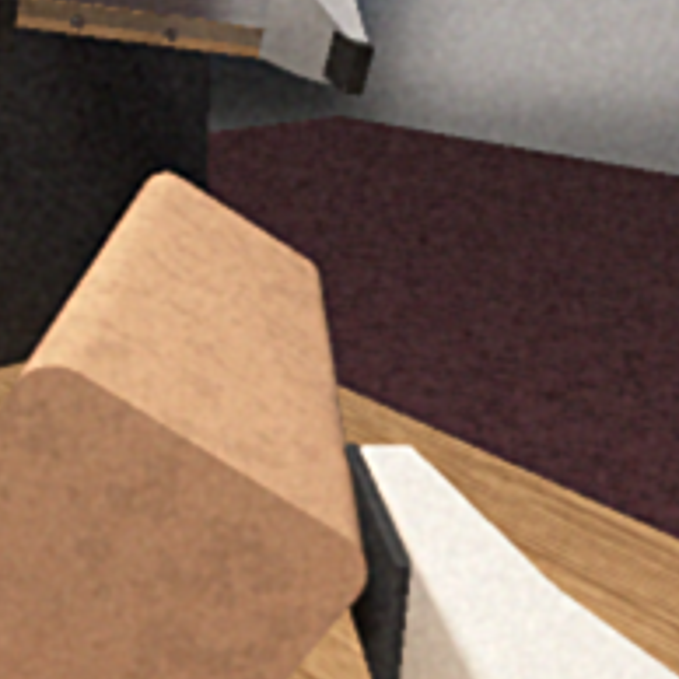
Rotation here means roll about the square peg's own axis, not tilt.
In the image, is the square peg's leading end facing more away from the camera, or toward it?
Away
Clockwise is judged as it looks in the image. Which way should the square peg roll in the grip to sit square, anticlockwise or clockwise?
Anticlockwise
